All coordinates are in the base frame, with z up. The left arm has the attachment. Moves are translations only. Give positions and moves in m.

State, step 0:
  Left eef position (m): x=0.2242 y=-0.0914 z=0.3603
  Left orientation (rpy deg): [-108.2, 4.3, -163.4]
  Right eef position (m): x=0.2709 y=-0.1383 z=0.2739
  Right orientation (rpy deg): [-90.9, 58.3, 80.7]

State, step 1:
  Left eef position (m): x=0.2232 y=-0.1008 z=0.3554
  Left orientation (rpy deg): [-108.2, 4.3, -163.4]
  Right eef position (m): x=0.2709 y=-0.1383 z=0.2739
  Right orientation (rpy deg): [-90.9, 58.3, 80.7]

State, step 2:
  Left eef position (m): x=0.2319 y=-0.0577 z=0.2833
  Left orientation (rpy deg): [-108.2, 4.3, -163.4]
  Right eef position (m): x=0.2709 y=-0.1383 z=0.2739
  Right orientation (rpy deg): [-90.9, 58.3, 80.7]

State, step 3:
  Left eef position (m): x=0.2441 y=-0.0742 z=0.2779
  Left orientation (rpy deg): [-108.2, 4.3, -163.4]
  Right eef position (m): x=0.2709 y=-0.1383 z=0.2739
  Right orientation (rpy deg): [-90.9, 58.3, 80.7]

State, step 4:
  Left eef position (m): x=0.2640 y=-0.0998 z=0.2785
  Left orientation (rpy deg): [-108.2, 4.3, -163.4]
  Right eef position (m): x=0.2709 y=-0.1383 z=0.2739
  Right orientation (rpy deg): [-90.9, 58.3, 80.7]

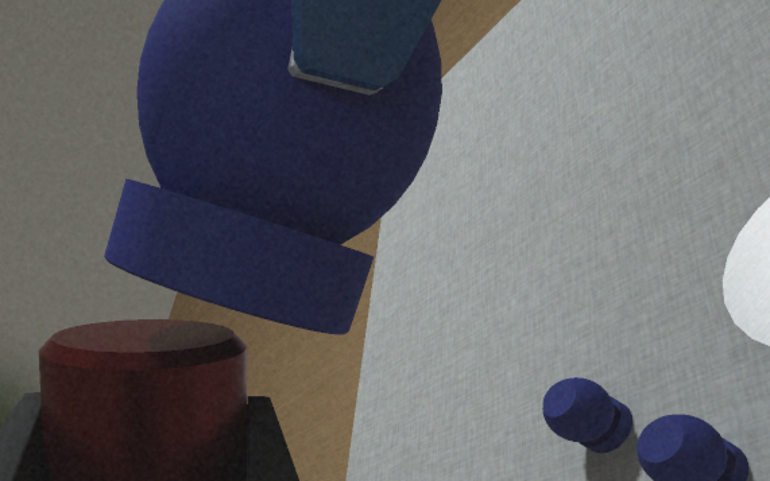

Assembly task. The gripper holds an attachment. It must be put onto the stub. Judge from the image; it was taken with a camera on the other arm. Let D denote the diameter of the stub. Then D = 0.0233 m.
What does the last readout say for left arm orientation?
[-108.2, 4.3, -163.4]
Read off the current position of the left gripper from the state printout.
x=0.2640 y=-0.0998 z=0.2785
